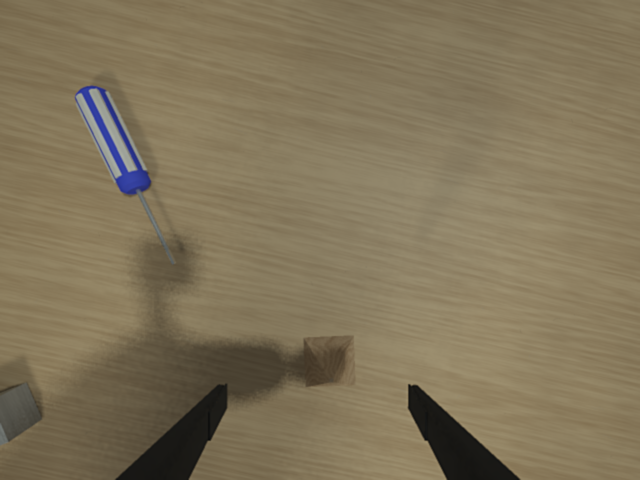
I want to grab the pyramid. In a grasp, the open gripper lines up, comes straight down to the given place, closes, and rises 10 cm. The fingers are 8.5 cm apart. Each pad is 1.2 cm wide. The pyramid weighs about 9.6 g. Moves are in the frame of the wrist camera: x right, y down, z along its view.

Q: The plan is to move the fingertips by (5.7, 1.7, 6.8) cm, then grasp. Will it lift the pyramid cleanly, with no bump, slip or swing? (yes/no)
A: no

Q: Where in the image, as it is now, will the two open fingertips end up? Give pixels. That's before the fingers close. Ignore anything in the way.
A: (339, 374) and (465, 374)
